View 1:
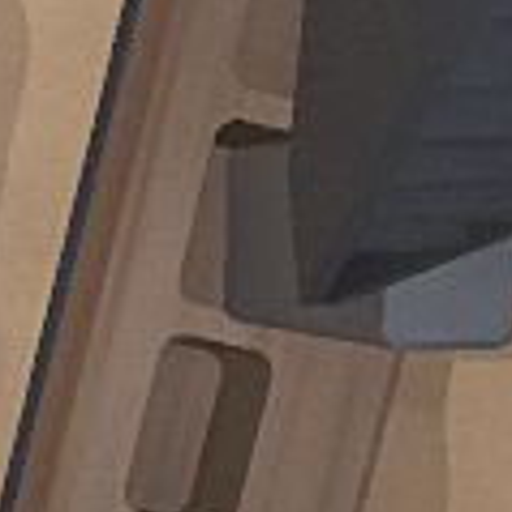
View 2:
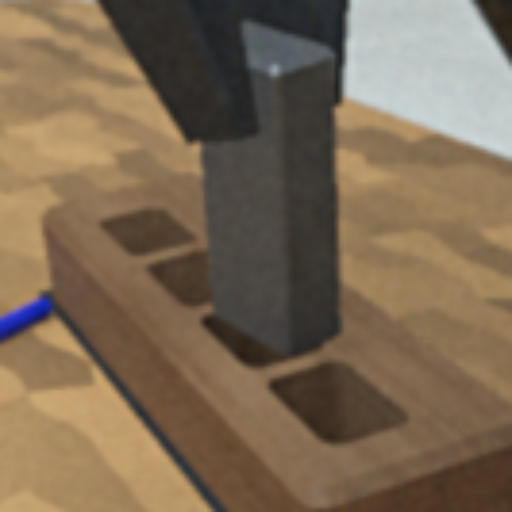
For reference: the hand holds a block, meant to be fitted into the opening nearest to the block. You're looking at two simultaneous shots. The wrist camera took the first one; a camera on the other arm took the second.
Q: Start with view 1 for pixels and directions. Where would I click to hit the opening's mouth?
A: (252, 220)
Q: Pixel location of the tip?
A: (274, 234)
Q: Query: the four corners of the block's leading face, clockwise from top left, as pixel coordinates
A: (232, 156), (318, 153), (315, 310), (229, 313)
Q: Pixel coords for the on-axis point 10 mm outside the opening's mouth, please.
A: (290, 212)
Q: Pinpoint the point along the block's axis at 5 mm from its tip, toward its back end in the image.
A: (292, 234)
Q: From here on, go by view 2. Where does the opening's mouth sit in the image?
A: (260, 332)
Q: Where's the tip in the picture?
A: (276, 326)
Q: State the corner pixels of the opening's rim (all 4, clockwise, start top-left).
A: (194, 318), (268, 296), (330, 348), (250, 372)
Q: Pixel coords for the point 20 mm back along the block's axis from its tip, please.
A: (269, 192)
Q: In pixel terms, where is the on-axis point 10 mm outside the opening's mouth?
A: (253, 265)
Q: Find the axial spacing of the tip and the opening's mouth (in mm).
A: 0.8
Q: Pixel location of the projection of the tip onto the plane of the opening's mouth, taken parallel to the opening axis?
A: (277, 331)
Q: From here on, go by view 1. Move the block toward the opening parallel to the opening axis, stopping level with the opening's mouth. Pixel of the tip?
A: (271, 234)
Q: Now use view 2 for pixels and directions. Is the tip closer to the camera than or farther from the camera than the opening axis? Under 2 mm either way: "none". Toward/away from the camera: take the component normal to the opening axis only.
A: none
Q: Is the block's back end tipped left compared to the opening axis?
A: no
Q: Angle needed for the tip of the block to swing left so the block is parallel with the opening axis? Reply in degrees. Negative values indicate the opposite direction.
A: -2
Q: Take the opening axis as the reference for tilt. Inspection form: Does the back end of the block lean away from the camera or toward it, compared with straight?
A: The back end leans 4° toward the camera.
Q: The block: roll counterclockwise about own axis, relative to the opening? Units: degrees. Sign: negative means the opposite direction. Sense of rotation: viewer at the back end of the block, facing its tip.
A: 15
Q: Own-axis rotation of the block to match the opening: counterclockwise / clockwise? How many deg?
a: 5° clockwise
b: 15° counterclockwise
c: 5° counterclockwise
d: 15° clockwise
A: d
